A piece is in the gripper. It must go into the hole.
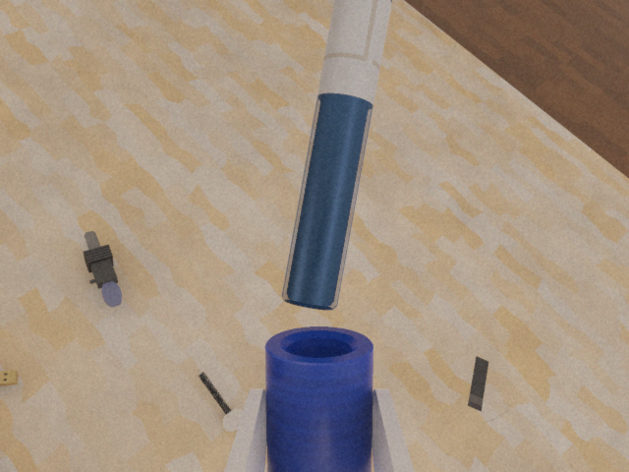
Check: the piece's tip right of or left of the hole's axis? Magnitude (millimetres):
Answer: 2 mm left
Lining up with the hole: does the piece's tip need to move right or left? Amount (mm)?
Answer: 2 mm right
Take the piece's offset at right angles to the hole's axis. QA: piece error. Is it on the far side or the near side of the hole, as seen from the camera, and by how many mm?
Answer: Far side, 7 mm
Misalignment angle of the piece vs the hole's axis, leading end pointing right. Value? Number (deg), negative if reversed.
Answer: -10
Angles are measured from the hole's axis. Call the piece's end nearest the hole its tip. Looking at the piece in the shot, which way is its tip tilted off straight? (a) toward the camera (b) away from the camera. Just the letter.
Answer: a
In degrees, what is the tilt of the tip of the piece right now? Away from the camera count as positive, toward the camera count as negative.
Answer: -9°
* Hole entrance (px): (319, 343)
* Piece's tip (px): (308, 304)
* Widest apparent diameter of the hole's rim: 66 px
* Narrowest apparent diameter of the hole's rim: 23 px
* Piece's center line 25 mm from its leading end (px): (327, 199)
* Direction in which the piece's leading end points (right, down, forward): [-0.18, 0.98, 0.00]
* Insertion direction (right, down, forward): [0.00, 0.99, 0.16]
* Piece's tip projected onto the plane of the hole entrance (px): (308, 332)
